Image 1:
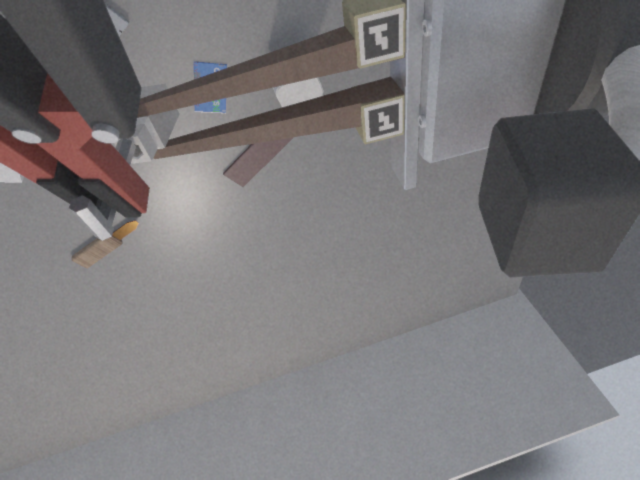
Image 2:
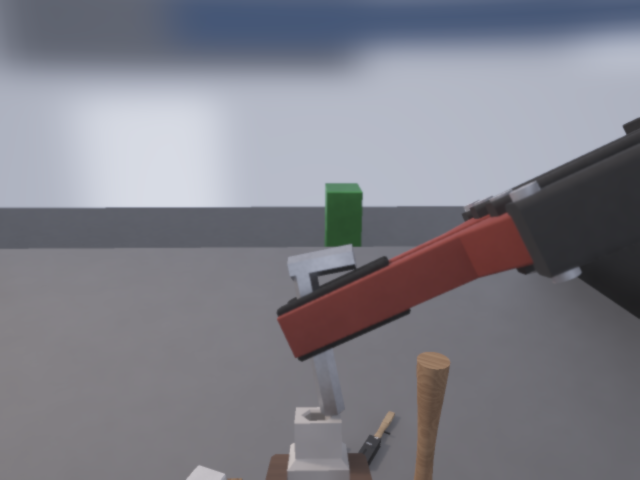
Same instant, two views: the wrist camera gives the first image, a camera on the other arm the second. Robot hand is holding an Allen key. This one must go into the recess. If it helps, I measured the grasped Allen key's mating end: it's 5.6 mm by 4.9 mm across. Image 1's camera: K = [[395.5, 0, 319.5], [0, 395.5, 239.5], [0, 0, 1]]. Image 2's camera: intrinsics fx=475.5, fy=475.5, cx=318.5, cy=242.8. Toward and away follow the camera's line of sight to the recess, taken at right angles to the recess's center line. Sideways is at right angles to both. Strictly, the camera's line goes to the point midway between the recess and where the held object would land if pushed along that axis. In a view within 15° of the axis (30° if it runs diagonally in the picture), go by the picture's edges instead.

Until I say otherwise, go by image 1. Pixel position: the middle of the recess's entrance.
(132, 150)

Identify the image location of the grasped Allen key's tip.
(127, 143)

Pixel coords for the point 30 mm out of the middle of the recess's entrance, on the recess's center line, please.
(100, 211)

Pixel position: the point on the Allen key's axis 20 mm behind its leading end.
(111, 190)

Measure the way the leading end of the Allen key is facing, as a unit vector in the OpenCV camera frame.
[-0.01, -0.86, 0.51]

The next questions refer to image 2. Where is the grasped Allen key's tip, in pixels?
(333, 412)

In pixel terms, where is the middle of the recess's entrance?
(317, 414)

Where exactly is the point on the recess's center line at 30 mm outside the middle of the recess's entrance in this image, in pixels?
(316, 282)

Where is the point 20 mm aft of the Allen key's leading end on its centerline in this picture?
(315, 325)

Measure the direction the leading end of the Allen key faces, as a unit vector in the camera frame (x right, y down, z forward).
[0.20, 0.98, 0.01]

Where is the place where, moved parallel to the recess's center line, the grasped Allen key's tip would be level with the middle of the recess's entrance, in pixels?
(333, 414)

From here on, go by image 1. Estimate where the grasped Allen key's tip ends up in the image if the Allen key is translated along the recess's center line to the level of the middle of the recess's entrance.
(127, 142)

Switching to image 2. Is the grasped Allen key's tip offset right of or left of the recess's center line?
Right

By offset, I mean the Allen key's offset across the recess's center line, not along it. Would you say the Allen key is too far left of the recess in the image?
No

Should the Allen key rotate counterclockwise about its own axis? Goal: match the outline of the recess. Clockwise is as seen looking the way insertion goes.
Yes

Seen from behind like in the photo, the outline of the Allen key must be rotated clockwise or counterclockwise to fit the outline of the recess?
counterclockwise

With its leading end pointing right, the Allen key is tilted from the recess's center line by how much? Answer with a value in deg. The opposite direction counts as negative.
11

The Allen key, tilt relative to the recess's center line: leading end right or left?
Right

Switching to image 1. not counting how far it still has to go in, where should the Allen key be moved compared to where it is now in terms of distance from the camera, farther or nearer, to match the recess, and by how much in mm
farther, 2 mm

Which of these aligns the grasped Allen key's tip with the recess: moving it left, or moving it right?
Right
